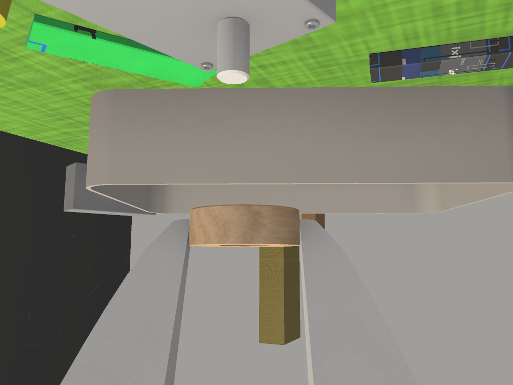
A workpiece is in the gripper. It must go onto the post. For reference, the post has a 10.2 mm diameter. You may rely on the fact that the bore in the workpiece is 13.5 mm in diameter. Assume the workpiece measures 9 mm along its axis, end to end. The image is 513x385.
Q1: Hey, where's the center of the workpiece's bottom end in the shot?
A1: x=245, y=210
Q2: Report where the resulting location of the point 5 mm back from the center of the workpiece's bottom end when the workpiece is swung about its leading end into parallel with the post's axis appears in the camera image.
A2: x=244, y=229
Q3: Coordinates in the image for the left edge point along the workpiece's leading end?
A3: x=190, y=210
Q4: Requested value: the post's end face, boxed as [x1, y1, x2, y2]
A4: [218, 73, 247, 84]
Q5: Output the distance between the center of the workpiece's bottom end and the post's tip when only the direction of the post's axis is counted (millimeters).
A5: 43
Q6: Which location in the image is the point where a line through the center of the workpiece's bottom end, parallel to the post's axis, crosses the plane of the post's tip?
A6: x=245, y=58
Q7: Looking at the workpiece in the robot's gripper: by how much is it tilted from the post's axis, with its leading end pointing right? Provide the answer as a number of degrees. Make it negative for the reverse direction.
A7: 0
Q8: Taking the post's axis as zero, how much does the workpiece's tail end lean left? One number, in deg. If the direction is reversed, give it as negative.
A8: 0
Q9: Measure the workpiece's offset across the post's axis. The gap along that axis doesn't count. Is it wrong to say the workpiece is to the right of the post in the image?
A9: No
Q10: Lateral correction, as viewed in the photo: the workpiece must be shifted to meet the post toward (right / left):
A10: Left
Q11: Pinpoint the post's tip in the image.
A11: x=233, y=78
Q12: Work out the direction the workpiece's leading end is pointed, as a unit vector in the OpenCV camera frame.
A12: [0.00, -0.99, 0.15]
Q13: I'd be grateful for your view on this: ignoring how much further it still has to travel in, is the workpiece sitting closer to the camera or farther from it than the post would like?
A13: closer
